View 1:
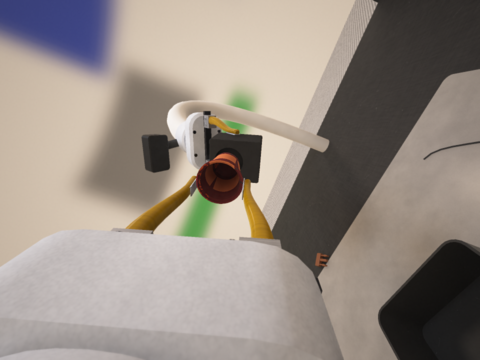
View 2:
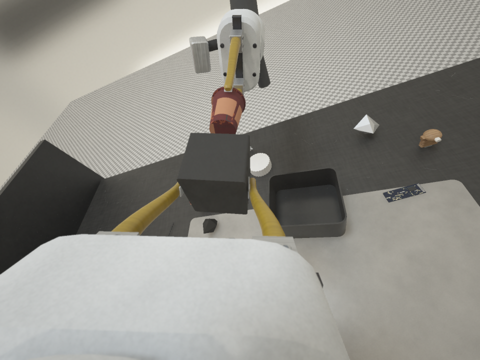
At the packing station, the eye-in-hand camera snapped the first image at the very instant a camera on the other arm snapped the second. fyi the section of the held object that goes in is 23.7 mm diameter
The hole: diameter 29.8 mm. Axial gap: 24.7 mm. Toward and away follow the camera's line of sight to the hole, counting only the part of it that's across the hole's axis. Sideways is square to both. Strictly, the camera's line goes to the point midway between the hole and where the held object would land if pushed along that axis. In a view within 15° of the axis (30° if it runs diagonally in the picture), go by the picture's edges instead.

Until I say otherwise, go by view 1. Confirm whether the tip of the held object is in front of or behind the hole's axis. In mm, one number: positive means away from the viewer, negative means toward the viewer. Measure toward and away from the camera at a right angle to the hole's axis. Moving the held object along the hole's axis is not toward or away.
-5.1

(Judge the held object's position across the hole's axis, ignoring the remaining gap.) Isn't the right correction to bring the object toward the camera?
No

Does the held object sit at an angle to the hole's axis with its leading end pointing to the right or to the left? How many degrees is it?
3 degrees left

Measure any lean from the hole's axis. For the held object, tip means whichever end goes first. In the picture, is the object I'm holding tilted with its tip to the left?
Yes
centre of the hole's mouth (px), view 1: (228, 161)
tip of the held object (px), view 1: (226, 165)
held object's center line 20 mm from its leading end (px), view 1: (223, 172)
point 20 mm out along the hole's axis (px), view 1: (225, 168)
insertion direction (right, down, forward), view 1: [0.11, -0.36, 0.93]
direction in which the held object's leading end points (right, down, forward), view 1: [0.05, -0.37, 0.93]
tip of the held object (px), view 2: (222, 130)
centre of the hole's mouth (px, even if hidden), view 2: (223, 151)
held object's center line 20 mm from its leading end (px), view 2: (225, 116)
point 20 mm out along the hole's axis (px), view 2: (226, 132)
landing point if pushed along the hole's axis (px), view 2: (218, 152)
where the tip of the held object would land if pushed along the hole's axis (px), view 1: (231, 157)

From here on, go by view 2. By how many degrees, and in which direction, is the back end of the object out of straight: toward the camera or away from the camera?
3°, away from the camera
